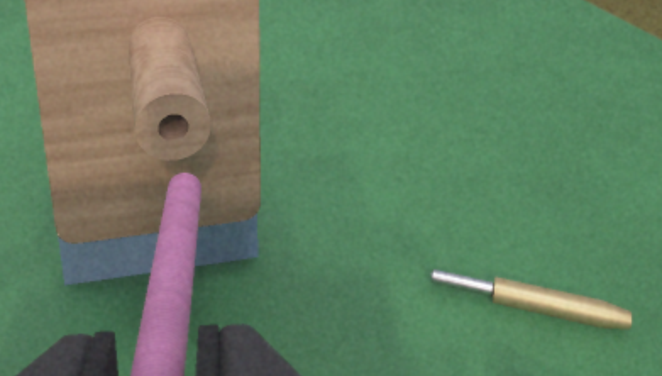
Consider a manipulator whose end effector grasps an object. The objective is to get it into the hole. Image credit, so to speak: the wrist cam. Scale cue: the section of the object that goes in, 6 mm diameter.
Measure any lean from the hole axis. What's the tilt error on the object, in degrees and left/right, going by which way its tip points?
8° right
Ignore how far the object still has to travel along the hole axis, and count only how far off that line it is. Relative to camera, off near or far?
Far
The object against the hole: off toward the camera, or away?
away
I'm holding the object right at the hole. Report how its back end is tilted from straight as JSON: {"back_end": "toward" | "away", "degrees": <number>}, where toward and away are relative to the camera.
{"back_end": "toward", "degrees": 12}
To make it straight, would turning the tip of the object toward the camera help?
Yes
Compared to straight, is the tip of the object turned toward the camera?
No
